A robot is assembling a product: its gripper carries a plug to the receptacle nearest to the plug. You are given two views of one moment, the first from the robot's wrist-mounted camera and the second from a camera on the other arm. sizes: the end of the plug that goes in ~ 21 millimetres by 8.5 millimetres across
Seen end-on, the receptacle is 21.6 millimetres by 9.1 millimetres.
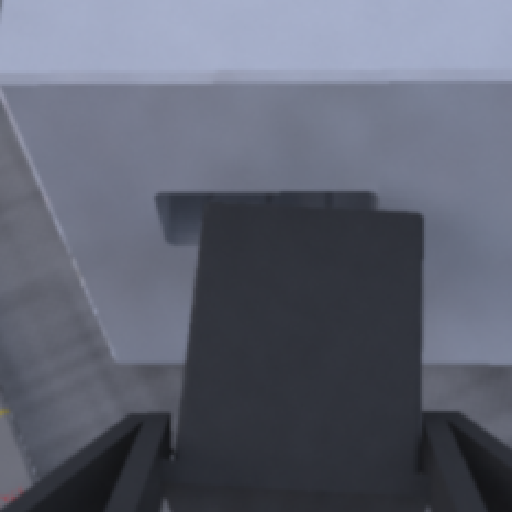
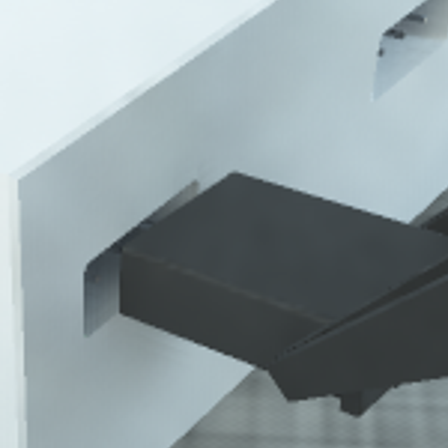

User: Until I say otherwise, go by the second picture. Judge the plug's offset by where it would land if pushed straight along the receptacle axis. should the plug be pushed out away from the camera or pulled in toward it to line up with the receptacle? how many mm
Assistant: pulled in toward the camera, 3.5 mm

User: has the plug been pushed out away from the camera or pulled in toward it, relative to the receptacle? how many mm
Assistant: pushed out away from the camera, 3.5 mm

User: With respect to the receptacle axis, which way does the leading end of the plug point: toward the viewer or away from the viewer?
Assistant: away

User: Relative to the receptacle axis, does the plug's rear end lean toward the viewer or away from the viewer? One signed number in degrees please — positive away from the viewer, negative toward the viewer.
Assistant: -2

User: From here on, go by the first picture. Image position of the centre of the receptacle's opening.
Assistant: [268, 220]

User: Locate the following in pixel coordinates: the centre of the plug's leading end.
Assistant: [313, 230]

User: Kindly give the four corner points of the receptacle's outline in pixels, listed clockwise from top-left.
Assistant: [152, 192], [379, 191], [375, 246], [167, 246]

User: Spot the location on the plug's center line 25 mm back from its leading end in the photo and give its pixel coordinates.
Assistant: [297, 467]

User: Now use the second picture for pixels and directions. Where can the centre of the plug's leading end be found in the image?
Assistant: [176, 241]

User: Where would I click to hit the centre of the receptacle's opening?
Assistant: [142, 257]

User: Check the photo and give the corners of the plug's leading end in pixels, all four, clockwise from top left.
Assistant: [119, 245], [234, 168], [228, 237], [116, 316]

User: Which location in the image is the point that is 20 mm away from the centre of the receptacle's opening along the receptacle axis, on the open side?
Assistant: [312, 313]

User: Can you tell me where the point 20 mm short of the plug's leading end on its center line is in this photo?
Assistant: [343, 298]

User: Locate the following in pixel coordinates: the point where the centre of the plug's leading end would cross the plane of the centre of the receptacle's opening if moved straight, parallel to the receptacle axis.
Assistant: [165, 237]

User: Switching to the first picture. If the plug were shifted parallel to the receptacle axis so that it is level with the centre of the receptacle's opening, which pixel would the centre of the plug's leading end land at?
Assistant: [313, 218]
